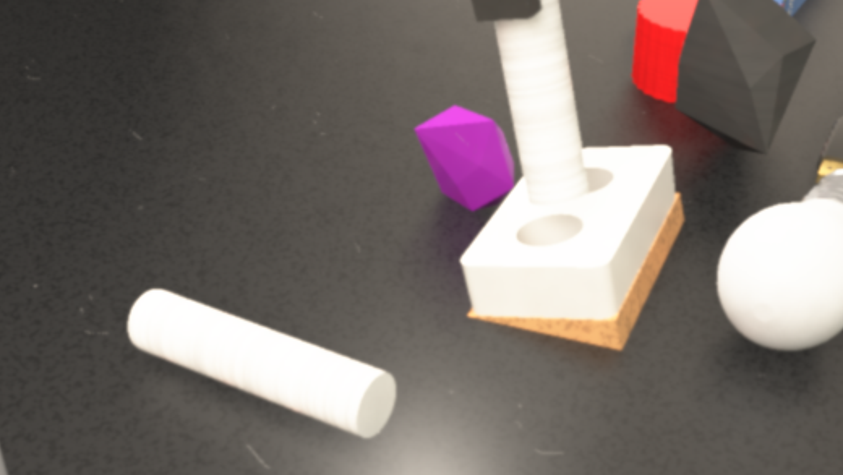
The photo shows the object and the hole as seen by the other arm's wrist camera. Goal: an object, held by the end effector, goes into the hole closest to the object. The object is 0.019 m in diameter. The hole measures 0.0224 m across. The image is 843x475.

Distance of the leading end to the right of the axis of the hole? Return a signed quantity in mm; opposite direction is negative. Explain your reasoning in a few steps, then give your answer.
Leading end at (558, 195), hole at (549, 230)
Gap along the axis ≈ 11.0 mm
Pushed straight in, it lands at (564, 227)
Its miss has a component of 14.5 px to the right
Scale that way ≈ 3.15 px/mm
Offset = 14.5 / 3.15 = 4.6 mm
Answer: 4.6
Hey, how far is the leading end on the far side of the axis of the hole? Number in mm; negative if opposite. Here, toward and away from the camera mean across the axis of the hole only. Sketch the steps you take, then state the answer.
Leading end at (558, 195), hole at (549, 230)
Gap along the axis ≈ 11.0 mm
Pushed straight in, it lands at (564, 227)
Its miss has a component of 0.8 px nearer to the camera
Scale that way ≈ 1.4 px/mm
Offset = 0.8 / 1.4 = 0.6 mm
Answer: -0.6
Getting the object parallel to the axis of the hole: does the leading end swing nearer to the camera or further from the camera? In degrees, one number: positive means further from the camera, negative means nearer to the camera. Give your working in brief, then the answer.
Leading end at (558, 195)
50 mm back along its center line: (528, 25)
If it were straight, that would be at (529, 30)
The difference has a component of 6.8 px further from the camera
At about 1.02 px/mm, that's 6.8 / 1.02 = 6.7 mm
Its back end leans asin(6.7 / 50) = 8° that way, so its leading end points nearer to the camera
Answer: 8
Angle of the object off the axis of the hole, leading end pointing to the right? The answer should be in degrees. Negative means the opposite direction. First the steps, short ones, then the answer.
Leading end at (558, 195)
50 mm back along its center line: (528, 25)
If it were straight, that would be at (529, 30)
The difference has a component of 0.2 px to the left
At about 3.54 px/mm, that's 0.2 / 3.54 = 0.1 mm
Its back end leans asin(0.1 / 50) = 0° that way
Answer: 0
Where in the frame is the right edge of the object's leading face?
(588, 189)
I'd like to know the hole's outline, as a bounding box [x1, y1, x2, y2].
[515, 213, 584, 247]
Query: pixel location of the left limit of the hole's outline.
(515, 236)
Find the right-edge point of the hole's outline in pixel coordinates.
(584, 223)
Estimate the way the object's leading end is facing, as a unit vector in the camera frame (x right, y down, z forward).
[0.19, 0.84, 0.51]
